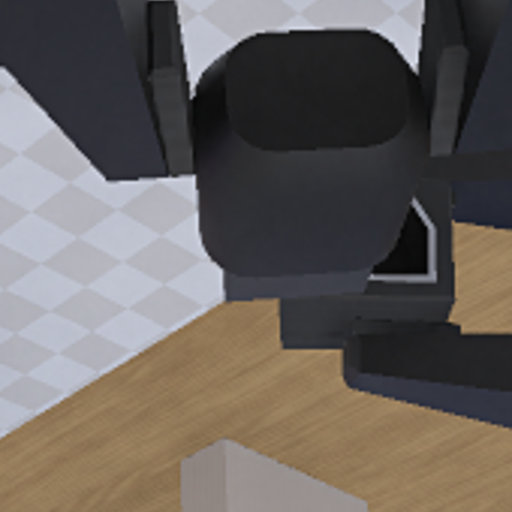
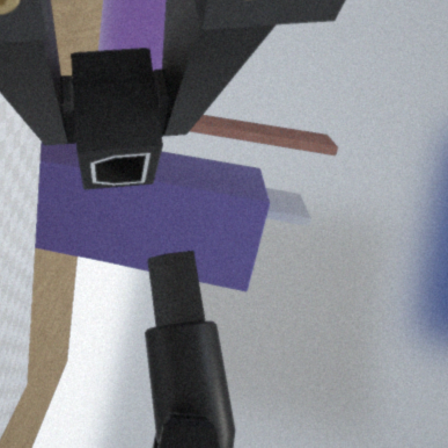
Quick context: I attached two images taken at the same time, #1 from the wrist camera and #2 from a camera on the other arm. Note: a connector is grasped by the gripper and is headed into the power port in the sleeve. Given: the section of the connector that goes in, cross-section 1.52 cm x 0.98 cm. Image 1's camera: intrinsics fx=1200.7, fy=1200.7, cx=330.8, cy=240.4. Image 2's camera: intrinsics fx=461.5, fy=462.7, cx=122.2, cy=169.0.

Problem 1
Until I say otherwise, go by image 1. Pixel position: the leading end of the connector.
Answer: (290, 256)
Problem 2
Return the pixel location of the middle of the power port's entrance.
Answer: (366, 236)
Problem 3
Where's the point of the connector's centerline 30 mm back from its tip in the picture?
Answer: (309, 138)
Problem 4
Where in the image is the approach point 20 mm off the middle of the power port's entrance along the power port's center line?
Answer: (375, 171)
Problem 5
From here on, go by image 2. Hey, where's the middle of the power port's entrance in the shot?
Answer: (119, 171)
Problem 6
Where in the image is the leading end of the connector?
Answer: (169, 261)
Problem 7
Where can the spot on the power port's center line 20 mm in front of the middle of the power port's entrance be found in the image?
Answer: (128, 263)
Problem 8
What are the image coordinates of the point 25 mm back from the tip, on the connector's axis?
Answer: (187, 384)
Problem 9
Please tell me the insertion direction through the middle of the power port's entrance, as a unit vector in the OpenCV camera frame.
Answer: [-0.09, -0.93, 0.35]
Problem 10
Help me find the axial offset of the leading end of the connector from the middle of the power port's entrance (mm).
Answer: 18.7 mm
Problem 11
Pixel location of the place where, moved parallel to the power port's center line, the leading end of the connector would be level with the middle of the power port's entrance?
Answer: (159, 181)
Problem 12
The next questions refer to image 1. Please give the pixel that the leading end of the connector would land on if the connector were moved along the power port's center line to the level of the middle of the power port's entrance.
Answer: (292, 307)
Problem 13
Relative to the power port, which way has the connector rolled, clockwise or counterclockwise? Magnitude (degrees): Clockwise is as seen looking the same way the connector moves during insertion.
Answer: counterclockwise, 6 degrees
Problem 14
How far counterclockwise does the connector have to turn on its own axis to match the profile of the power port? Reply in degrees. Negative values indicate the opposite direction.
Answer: -6
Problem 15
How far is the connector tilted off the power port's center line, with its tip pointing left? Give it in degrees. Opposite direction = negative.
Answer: 4
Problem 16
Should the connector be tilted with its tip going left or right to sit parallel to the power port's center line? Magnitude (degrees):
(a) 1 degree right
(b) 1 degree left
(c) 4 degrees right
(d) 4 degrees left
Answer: c
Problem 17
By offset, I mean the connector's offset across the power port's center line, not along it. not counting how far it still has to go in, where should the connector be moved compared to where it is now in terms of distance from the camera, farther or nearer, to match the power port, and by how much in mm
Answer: farther, 10.2 mm
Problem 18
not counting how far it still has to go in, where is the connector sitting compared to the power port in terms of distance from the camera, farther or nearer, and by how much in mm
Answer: nearer, 10.2 mm
